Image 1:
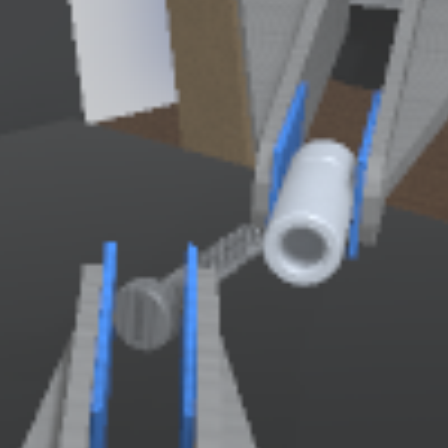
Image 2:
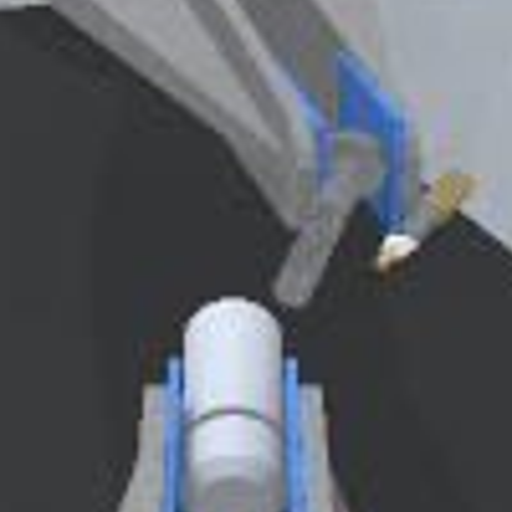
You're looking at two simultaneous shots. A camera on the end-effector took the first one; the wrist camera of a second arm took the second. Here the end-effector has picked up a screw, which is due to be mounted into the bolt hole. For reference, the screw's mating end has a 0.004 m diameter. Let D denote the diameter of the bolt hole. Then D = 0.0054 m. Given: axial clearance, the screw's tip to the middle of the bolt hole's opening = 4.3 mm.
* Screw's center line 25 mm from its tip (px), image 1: (147,312)
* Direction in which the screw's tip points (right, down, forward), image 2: [-0.30, 0.63, -0.72]
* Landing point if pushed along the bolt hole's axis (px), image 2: (292,316)
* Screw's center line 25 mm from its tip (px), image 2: (352,165)
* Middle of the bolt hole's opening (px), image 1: (301,250)
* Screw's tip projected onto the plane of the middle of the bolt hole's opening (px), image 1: (254,225)

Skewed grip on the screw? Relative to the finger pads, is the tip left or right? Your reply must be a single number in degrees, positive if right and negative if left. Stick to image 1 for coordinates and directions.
28.1
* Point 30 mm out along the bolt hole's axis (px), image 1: (266,369)
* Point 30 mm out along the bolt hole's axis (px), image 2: (233,185)
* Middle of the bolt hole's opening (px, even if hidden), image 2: (233,336)
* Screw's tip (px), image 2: (291,292)

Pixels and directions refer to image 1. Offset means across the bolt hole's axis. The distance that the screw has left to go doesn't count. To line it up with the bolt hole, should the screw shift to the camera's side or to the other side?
the other side

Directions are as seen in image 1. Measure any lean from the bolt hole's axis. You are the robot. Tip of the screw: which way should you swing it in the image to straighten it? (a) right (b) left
b

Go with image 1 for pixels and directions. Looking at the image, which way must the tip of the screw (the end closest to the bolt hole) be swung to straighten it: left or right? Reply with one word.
left
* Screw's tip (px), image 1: (249,239)
